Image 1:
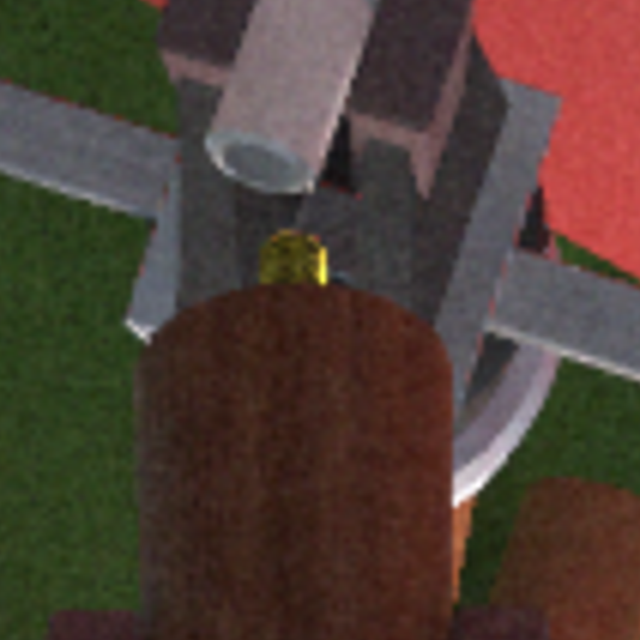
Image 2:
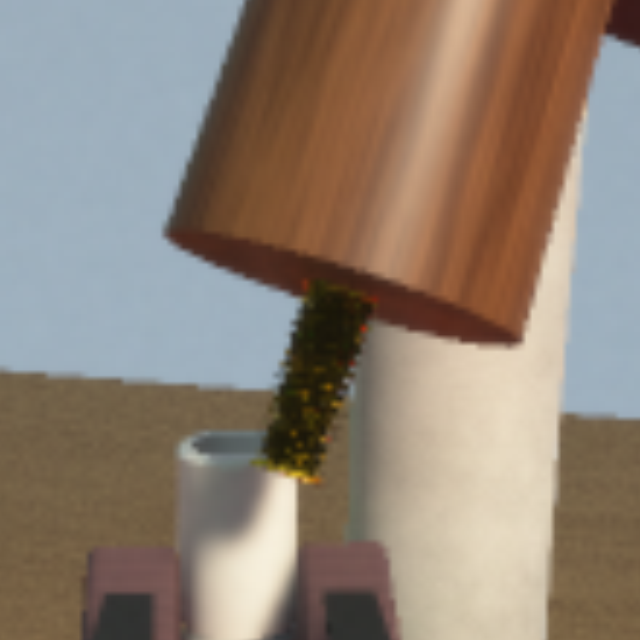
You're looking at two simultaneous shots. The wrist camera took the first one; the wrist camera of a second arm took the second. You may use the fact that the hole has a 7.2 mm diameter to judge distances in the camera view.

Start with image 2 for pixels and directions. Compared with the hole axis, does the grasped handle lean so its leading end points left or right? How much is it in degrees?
Left, 18°
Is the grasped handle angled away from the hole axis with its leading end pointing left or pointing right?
Left
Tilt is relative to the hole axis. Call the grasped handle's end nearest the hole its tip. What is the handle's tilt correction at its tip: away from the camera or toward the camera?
The tip needs 18° away from the camera.
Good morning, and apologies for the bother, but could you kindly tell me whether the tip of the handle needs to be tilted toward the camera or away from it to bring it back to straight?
Away
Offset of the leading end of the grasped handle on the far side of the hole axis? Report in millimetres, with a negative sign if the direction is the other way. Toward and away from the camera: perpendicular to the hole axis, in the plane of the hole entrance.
-12.4
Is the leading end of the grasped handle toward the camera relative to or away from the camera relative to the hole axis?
Toward
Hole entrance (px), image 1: (259, 166)
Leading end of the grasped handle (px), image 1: (291, 252)
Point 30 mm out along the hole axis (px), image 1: (141, 498)
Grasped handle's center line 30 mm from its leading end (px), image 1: (295, 541)
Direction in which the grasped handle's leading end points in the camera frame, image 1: [0.00, -0.92, 0.40]
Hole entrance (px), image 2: (235, 444)
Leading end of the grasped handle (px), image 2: (285, 474)
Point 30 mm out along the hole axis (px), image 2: (230, 55)
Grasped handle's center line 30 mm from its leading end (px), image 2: (406, 80)
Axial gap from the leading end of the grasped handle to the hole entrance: 1.3 mm
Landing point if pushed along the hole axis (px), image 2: (285, 491)
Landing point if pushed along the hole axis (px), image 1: (296, 239)
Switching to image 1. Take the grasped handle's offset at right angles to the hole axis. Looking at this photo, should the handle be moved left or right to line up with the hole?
It should be moved left.
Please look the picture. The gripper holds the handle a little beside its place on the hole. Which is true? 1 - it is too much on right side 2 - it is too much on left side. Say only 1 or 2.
1
